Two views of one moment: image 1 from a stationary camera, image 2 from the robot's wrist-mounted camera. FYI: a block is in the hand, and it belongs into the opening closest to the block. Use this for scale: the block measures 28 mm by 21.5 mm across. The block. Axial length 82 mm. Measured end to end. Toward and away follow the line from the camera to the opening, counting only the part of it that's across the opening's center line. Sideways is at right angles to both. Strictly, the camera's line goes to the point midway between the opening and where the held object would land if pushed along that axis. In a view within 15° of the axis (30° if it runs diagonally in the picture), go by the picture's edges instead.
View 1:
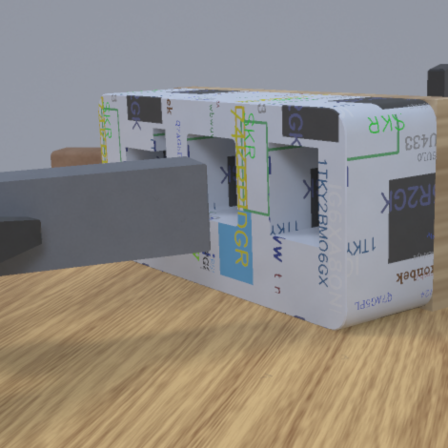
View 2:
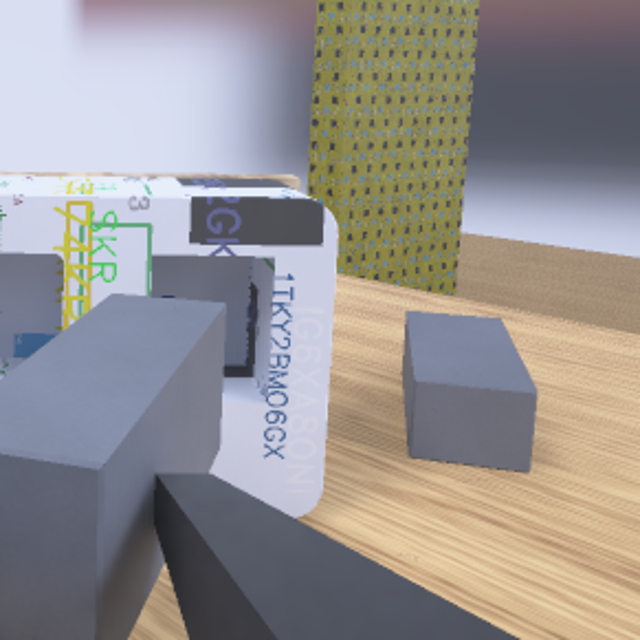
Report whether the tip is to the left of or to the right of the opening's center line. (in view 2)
left
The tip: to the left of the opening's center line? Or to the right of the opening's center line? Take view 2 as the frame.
left
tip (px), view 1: (199, 202)
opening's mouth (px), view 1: (293, 193)
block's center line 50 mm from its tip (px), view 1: (45, 218)
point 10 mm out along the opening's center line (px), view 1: (269, 197)
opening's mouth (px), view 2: (210, 329)
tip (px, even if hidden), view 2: (166, 369)
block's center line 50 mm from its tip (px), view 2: (91, 464)
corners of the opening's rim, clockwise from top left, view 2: (152, 254), (275, 256), (267, 403), (147, 398)
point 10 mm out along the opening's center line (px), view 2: (216, 341)
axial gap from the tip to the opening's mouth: 30 mm
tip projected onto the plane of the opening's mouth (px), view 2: (155, 329)
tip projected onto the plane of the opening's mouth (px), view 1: (271, 191)
